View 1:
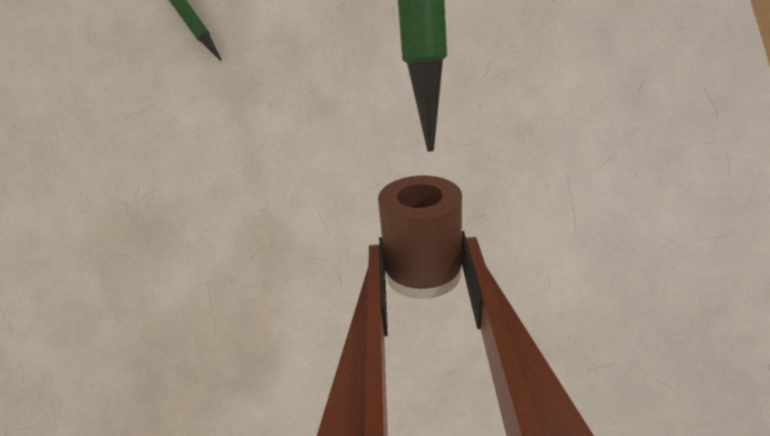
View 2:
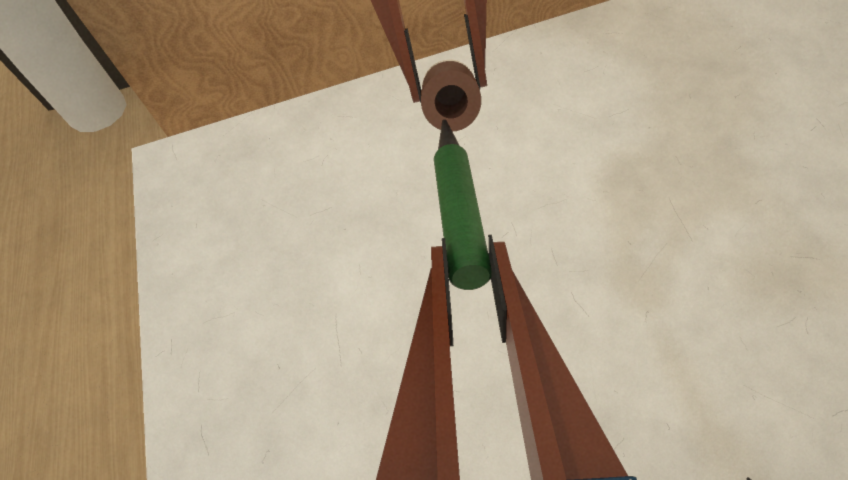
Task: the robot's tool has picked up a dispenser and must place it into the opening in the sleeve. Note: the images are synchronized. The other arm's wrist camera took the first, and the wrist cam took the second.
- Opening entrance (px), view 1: (419, 195)
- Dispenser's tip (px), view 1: (430, 151)
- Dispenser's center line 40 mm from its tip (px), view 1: (421, 9)
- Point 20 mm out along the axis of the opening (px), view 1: (416, 136)
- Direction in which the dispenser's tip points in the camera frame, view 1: [0.09, 0.95, 0.29]
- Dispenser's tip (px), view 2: (444, 121)
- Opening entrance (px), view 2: (451, 101)
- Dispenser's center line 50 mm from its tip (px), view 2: (457, 196)
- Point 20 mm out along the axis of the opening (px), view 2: (452, 112)
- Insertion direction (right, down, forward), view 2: [0.01, -0.46, 0.89]
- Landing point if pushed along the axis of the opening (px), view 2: (443, 114)
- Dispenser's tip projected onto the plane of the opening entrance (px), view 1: (431, 187)
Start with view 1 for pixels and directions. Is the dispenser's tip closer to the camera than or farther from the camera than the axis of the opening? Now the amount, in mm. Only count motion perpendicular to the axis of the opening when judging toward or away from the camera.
Farther, 4.8 mm
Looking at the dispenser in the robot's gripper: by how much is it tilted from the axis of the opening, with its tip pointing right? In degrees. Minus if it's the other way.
2
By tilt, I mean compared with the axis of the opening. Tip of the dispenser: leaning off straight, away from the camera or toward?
Toward
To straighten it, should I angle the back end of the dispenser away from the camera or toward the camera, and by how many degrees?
Toward the camera, 17 degrees
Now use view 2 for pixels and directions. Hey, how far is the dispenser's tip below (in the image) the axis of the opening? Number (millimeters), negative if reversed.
5.3
